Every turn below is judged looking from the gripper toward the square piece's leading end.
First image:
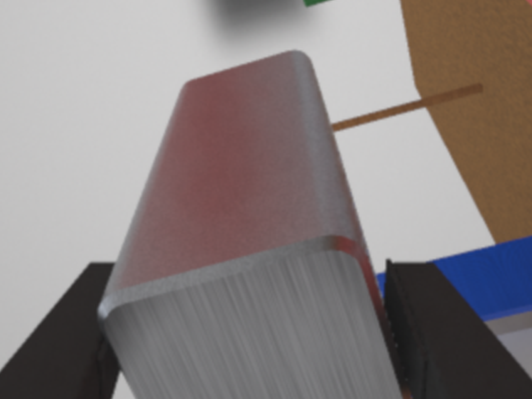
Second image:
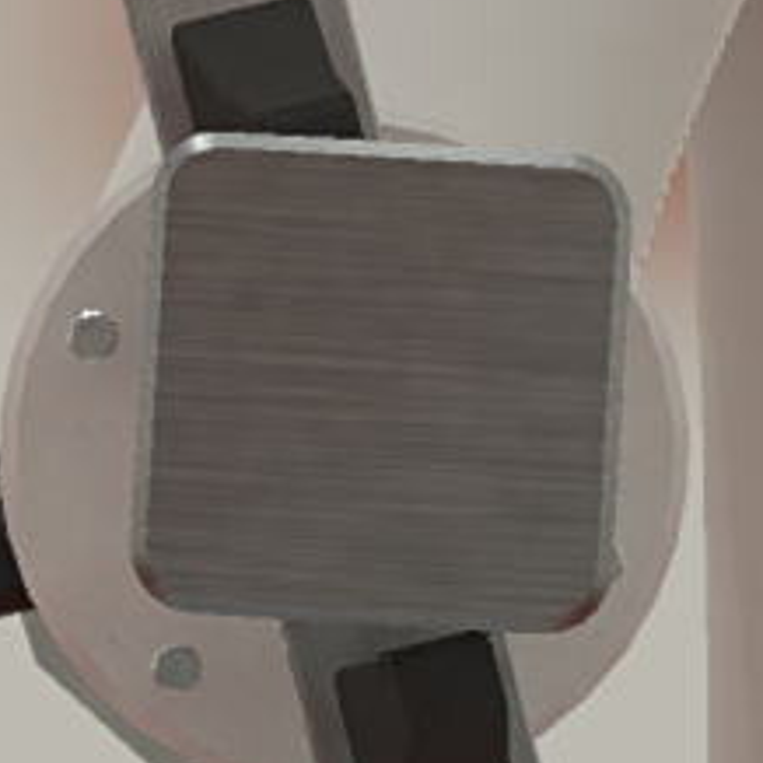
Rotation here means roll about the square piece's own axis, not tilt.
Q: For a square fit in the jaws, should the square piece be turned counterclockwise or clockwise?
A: Clockwise
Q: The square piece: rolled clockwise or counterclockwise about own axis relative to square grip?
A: Counterclockwise
